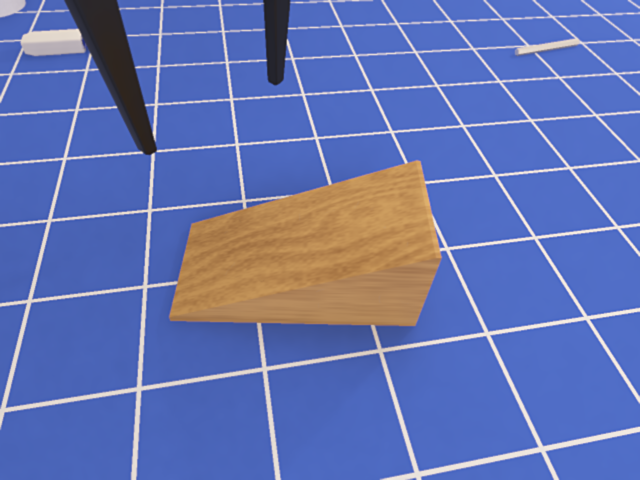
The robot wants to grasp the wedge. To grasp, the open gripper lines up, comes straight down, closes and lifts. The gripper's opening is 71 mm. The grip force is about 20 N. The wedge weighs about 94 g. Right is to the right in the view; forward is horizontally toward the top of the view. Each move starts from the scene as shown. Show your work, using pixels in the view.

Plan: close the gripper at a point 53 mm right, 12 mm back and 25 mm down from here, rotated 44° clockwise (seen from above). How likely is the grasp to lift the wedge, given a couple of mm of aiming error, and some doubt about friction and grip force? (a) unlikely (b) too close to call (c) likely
Open fingertips: (255, 176) and (399, 172)
Their height above the table: 29 mm
Way in: clear.
Between the pads: nothing. They close 8 mm to the side of it.
Answer: a

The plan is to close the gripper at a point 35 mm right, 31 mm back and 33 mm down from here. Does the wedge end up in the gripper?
Open fingertips: (234, 257) and (337, 177)
Their height above the table: 20 mm
Way in: clear.
The fingers overlap it by 9 mm from their tips.
They meet a corner or a slope.
That's too steep for friction to hold.
Answer: No.
